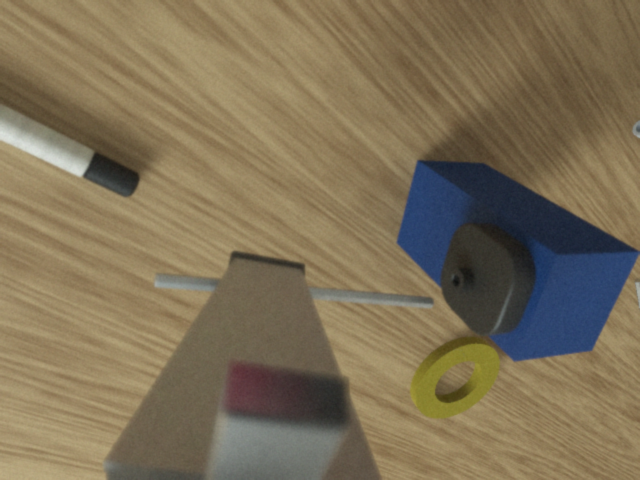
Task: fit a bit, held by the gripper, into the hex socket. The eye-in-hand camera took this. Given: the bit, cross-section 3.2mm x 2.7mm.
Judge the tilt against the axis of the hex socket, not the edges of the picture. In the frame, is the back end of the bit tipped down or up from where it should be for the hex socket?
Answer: up
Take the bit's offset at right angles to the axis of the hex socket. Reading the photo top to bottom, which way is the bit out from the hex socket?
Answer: Toward the bottom
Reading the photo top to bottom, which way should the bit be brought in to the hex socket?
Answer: Toward the top
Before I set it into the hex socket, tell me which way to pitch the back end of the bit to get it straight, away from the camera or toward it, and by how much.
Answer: Away from the camera by 6°
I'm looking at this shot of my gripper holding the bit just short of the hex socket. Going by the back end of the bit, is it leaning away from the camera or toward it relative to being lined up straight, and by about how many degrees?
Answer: Toward the camera, 6°
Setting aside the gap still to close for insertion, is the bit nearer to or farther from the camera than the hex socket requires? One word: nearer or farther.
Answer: farther
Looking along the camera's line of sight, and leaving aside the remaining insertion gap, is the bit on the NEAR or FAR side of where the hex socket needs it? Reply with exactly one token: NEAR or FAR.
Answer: FAR
